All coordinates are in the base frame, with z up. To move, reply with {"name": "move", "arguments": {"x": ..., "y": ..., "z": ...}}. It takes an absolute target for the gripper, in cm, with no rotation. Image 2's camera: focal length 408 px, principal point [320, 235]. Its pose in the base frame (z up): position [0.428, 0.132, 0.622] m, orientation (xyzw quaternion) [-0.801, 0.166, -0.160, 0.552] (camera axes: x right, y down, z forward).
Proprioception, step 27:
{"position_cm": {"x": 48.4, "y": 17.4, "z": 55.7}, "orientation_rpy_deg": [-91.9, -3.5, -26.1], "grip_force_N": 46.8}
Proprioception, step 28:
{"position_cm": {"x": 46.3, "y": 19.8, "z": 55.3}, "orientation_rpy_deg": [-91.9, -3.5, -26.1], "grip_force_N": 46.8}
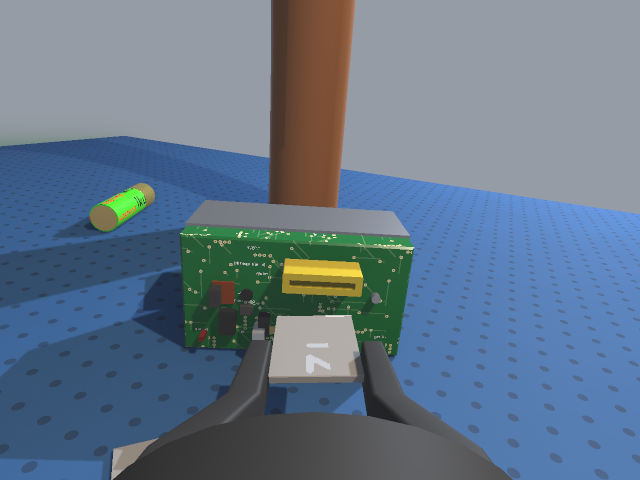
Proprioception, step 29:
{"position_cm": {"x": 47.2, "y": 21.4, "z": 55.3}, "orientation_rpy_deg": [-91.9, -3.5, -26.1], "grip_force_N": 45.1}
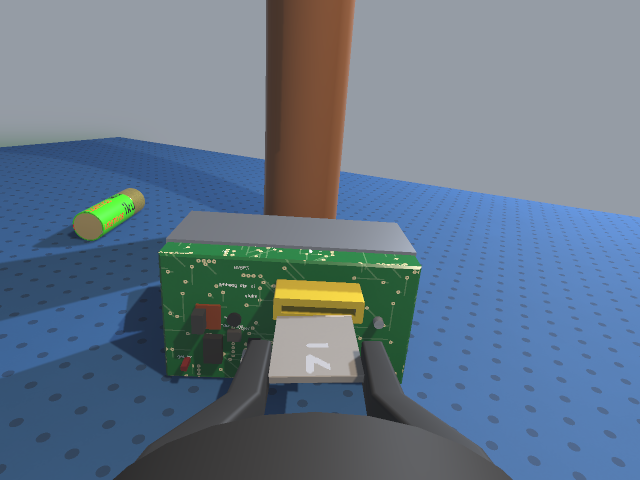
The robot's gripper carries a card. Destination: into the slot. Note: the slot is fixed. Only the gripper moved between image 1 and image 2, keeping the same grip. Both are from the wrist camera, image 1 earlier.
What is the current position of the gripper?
{"x": 47.2, "y": 21.4, "z": 55.3}

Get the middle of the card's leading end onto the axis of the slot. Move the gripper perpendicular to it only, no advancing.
{"name": "move", "arguments": {"x": 47.3, "y": 21.3, "z": 55.4}}

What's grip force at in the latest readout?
45.1 N

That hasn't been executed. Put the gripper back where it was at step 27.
{"name": "move", "arguments": {"x": 48.4, "y": 17.4, "z": 55.7}}
